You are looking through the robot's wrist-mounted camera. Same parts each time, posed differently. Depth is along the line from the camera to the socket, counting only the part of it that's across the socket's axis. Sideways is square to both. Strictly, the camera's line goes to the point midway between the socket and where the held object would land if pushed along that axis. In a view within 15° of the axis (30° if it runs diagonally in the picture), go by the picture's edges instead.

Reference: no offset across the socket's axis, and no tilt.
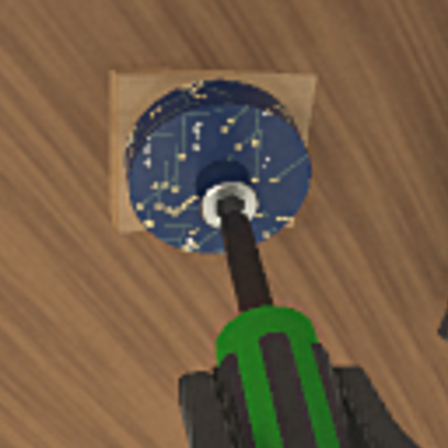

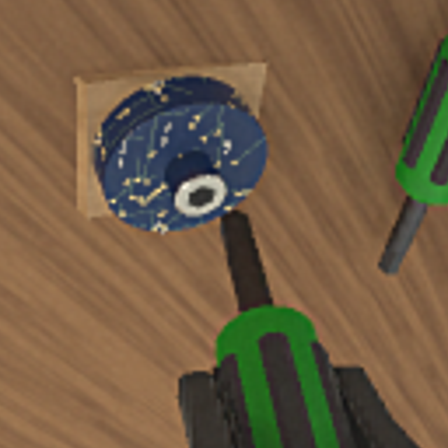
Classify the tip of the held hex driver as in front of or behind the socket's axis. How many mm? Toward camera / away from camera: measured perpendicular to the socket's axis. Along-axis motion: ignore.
in front, 9.1 mm
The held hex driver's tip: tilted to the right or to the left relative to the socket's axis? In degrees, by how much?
right, 7°
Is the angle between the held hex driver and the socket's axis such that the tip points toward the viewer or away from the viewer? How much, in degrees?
away, 12°
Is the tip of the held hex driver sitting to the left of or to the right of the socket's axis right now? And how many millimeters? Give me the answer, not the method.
right, 3.9 mm
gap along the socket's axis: 17.2 mm

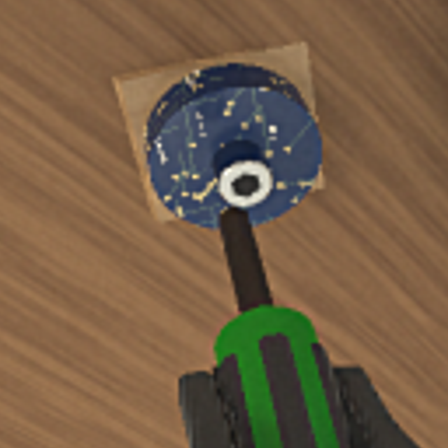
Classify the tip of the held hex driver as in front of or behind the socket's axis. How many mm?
in front, 4.4 mm
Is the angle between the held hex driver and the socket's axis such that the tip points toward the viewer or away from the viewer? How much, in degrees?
0°
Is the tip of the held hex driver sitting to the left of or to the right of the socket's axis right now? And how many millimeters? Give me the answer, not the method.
left, 4.5 mm
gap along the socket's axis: 14.1 mm
